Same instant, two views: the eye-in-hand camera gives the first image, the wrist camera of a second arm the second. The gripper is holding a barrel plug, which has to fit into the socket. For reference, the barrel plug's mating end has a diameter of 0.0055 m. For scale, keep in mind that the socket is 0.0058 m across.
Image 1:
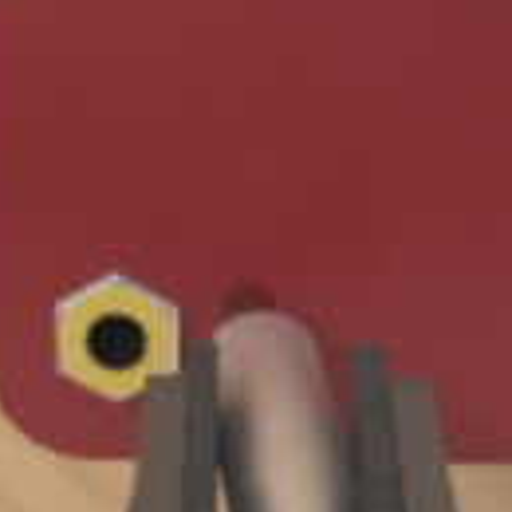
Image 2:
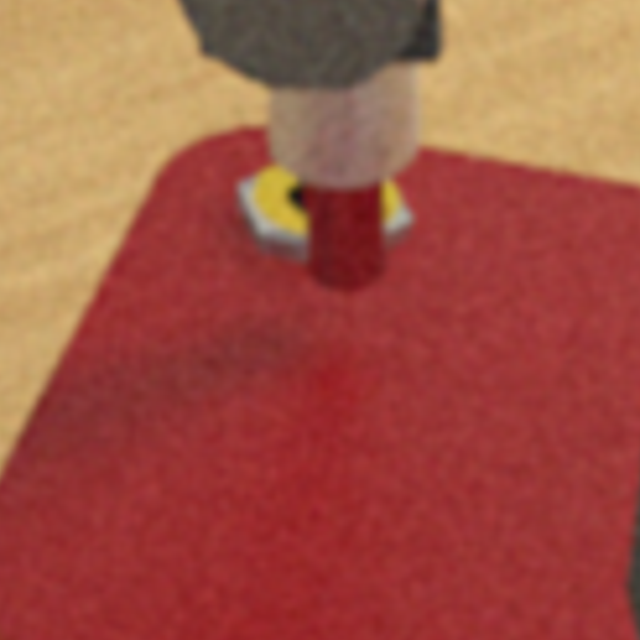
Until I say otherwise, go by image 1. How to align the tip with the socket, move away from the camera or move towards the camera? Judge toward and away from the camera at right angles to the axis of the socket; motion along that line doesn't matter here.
Away
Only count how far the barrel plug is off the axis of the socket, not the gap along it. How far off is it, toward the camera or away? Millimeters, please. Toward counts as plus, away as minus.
+4.9 mm
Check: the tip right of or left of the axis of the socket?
Right
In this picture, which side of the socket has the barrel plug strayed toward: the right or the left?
It has strayed toward the right.
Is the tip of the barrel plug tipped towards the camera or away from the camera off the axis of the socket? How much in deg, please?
4.1 deg towards
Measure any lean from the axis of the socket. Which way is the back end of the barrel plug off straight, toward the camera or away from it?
Away from the camera, by 4.1°.
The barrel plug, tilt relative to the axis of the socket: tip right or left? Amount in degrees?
5.4 deg left
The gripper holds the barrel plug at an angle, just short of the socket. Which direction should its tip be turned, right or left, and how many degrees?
Right, 5.4 degrees
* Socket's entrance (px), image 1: (116, 342)
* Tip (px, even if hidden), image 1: (247, 308)
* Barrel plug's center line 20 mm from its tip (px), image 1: (272, 416)
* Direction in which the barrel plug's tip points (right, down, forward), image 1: [-0.11, -0.53, 0.84]
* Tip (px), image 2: (346, 276)
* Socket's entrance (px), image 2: (325, 198)
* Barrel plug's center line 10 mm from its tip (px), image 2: (343, 155)
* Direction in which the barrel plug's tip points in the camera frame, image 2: [0.05, 0.72, 0.69]
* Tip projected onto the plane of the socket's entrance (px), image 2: (344, 298)
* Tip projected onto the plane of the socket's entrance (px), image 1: (247, 301)
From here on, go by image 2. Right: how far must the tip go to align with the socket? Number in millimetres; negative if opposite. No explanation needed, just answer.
-1.9
